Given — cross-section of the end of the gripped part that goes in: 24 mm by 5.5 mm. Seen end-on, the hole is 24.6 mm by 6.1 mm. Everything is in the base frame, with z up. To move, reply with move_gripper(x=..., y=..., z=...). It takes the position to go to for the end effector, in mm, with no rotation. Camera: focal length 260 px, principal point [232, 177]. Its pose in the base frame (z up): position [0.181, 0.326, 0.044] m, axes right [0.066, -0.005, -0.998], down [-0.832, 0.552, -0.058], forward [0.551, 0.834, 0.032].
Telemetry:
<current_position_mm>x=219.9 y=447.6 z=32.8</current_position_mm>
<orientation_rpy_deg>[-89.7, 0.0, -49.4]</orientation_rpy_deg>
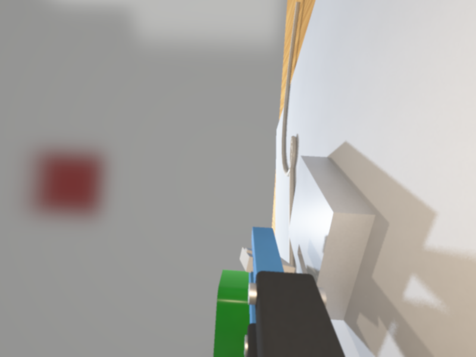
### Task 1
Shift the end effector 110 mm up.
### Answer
move_gripper(x=219.9, y=447.6, z=142.8)
